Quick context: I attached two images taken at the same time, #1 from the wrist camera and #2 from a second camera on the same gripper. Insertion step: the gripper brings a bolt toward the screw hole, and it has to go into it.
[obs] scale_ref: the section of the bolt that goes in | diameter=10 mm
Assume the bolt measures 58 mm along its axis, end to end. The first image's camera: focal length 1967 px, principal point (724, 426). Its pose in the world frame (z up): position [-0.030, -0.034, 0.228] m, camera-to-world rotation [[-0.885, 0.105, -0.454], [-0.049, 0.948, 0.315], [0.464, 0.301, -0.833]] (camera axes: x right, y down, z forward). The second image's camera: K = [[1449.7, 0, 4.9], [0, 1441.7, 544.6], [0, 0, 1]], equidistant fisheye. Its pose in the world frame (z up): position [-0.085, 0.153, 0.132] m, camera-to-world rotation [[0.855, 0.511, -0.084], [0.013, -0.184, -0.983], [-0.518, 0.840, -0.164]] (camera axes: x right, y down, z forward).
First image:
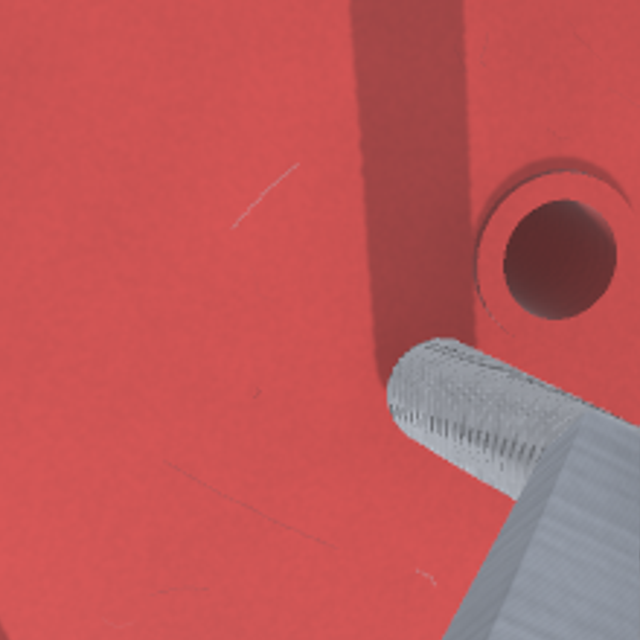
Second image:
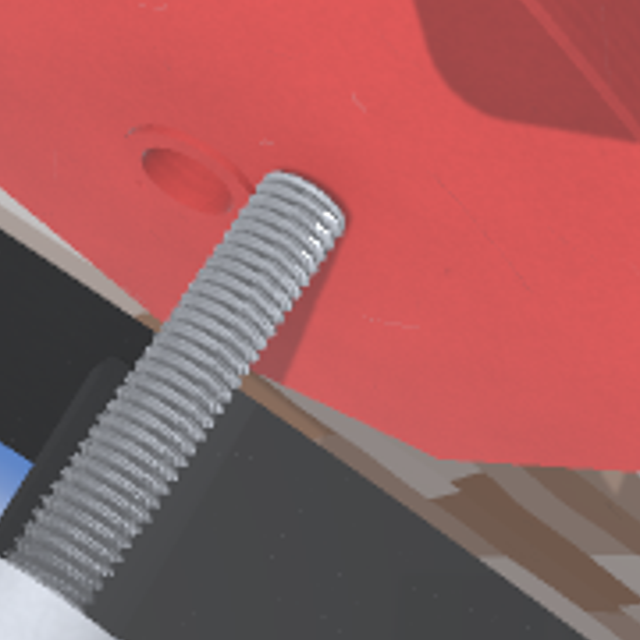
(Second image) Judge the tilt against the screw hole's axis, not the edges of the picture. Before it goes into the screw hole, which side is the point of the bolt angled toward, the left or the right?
It's angled toward the right.
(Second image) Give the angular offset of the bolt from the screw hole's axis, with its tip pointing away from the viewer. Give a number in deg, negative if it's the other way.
-5
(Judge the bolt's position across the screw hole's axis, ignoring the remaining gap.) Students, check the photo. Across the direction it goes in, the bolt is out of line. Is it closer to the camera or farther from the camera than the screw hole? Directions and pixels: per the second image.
Closer
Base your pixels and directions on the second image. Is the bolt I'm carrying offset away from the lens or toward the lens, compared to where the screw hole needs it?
It's offset toward the lens.
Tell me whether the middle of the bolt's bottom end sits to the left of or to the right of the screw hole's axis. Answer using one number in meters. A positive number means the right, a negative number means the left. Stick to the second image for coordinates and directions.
0.0116
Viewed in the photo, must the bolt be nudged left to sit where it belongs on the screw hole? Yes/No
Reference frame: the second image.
Yes
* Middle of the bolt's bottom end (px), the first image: (435, 390)
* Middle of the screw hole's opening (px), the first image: (561, 260)
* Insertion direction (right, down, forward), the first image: [-0.46, -0.30, 0.83]
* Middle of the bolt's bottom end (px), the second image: (305, 200)
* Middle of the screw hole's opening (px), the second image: (187, 181)
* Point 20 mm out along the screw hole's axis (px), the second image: (95, 326)
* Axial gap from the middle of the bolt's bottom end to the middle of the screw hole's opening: 0.0006 m
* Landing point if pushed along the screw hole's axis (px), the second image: (308, 196)
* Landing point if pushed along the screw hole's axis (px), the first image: (433, 388)
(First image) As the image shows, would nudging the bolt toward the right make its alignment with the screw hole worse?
No
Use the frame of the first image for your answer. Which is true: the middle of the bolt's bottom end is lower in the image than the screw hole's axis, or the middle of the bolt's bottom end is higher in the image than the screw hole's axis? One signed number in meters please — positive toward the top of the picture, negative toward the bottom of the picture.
-0.0105
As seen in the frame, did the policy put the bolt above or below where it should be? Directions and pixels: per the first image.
Below
